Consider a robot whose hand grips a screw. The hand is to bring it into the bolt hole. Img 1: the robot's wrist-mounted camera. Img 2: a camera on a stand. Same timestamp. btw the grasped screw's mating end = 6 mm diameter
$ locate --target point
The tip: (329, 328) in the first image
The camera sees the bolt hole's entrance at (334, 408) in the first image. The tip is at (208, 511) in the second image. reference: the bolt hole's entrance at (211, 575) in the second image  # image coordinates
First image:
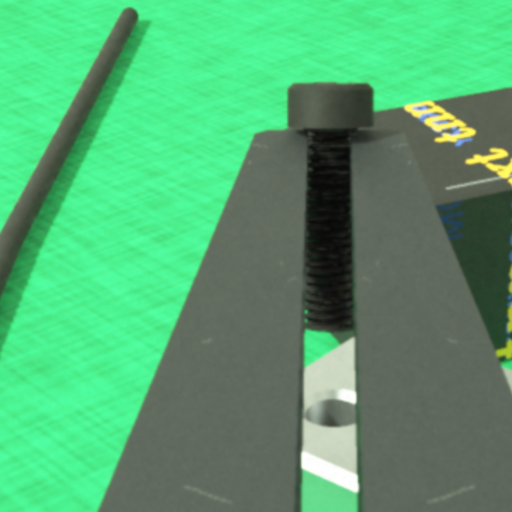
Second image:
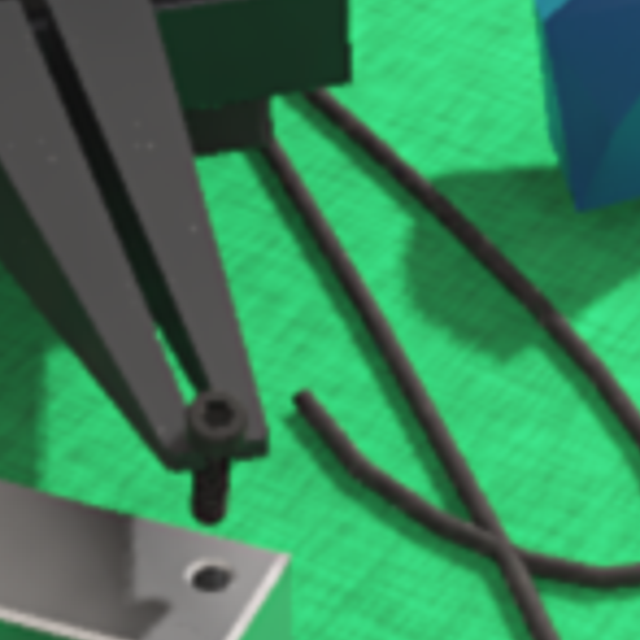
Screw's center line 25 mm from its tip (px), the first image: (330, 96)
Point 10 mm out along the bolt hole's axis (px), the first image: (334, 329)
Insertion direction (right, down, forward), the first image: [0.00, 0.92, 0.40]
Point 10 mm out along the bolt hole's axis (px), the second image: (208, 525)
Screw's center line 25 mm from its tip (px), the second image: (216, 419)
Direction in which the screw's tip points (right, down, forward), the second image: [-0.14, 0.40, 0.91]
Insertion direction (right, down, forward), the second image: [-0.04, 0.67, 0.74]
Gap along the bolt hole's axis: 11.2 mm
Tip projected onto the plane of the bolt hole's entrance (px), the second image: (211, 567)
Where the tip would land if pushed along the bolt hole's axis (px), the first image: (330, 417)
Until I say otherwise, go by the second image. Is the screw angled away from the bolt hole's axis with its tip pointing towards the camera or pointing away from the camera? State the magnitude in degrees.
Away, 19°
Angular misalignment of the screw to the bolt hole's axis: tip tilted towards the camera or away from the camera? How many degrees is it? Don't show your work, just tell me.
Away, 19°
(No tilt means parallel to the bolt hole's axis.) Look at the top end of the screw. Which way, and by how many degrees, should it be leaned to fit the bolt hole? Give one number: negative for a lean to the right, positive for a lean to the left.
+4°
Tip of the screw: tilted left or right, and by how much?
Left by 4°
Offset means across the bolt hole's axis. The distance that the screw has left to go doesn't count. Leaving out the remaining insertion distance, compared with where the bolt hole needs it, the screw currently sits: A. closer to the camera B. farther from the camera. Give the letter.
B
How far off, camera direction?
1.9 mm too far from the camera.
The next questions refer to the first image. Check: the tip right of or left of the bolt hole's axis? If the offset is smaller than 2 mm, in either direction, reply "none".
none
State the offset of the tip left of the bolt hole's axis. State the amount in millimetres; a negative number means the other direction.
0.5
